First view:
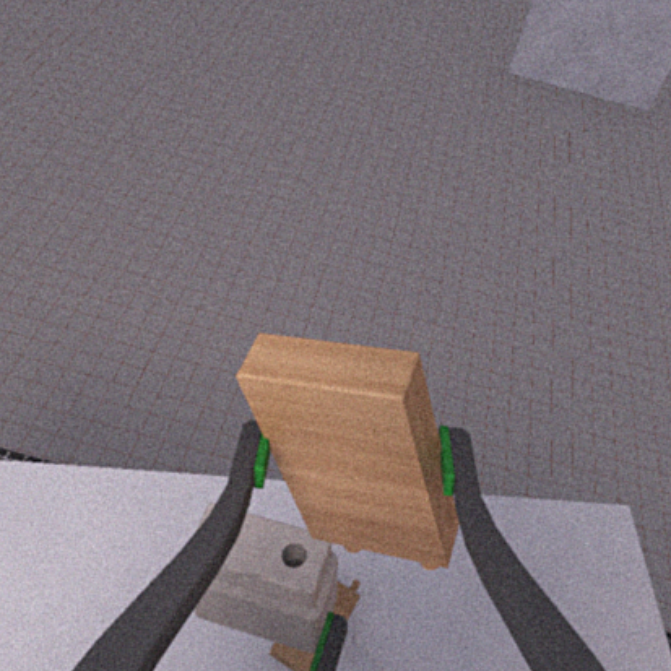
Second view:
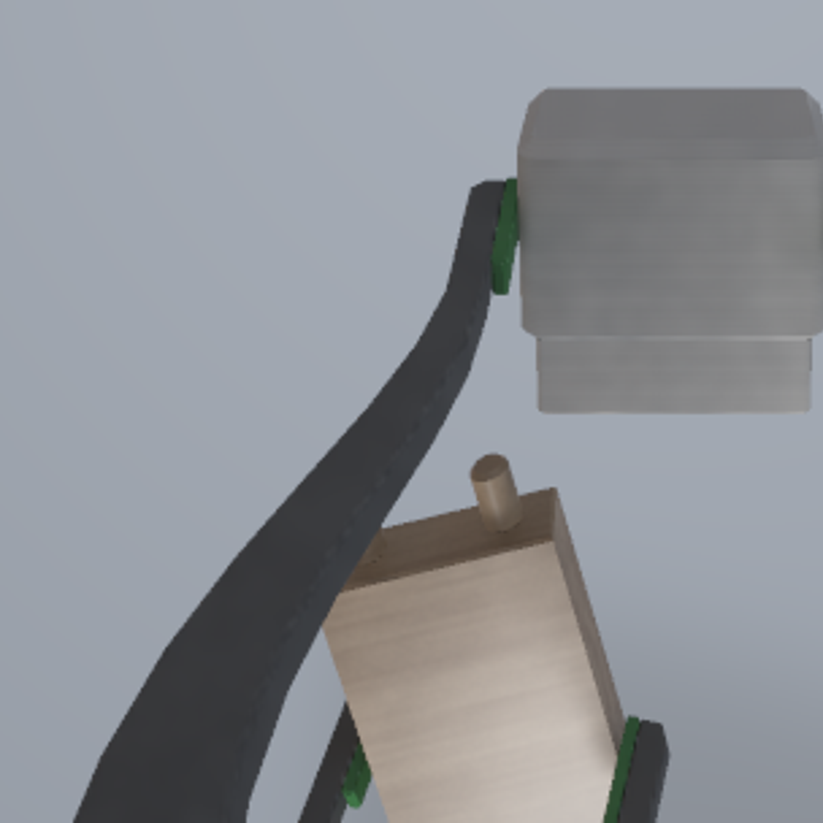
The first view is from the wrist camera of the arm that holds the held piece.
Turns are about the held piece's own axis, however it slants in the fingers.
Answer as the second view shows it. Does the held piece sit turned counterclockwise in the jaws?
Yes
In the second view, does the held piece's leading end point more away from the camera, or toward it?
Toward
